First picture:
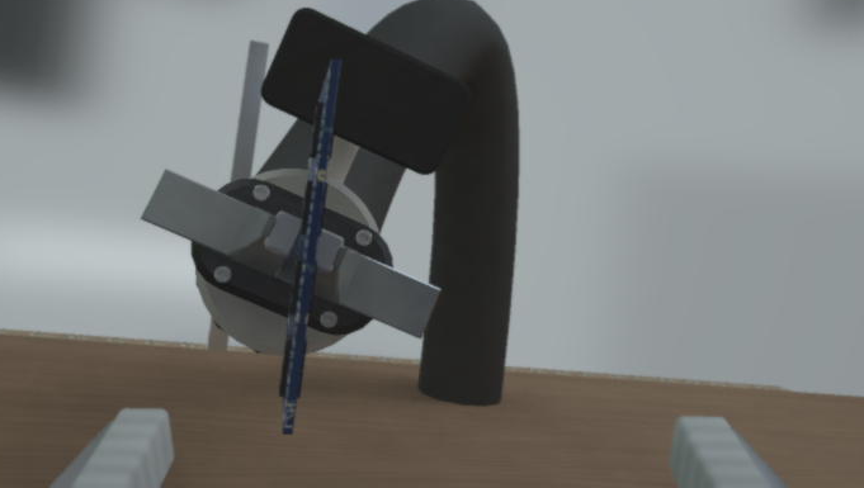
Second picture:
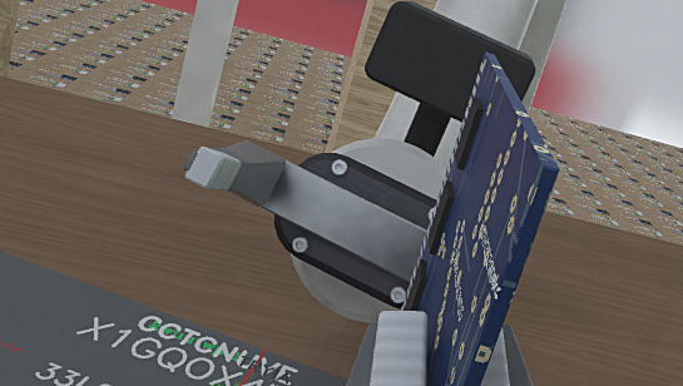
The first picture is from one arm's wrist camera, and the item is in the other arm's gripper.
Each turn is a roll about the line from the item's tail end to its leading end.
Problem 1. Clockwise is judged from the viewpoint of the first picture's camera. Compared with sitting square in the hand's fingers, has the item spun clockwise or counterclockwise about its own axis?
Counterclockwise

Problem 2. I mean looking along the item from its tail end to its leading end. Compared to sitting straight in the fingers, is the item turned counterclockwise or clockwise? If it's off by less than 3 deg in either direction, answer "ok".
Clockwise

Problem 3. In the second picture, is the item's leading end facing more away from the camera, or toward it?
Away

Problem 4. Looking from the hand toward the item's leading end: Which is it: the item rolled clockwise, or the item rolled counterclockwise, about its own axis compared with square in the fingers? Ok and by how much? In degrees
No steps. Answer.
Clockwise, 17 deg

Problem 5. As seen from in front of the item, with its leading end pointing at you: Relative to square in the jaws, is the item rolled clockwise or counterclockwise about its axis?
Counterclockwise
